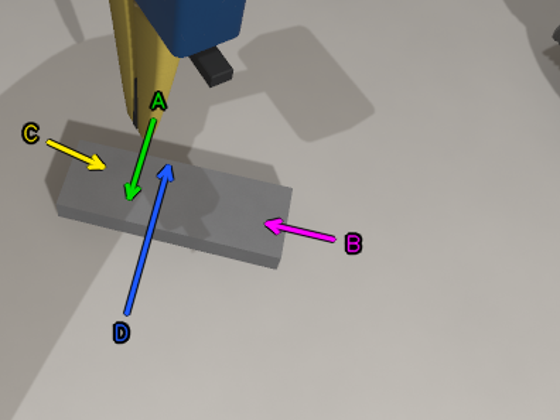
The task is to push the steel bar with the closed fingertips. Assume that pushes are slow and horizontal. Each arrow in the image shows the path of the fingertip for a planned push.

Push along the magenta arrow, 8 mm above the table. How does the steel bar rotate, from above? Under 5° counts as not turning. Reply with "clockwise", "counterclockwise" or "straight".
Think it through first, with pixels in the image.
The push goes from (333, 239) to (267, 223).
In the image, it goes mostly left.
The center of mass is at (174, 202).
The push's line passes through the center of mass.
Pushing left, through the center of mass, slides it with almost no turn.
Answer: straight
